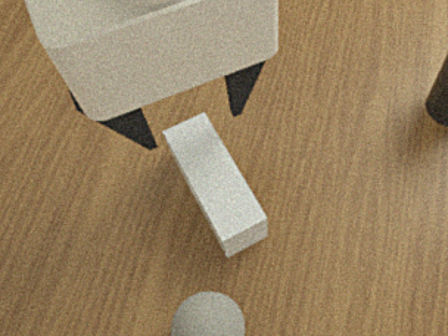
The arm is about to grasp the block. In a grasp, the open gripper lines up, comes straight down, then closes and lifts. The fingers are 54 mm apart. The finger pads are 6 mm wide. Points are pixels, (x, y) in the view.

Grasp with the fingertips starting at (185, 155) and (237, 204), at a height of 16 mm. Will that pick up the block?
No
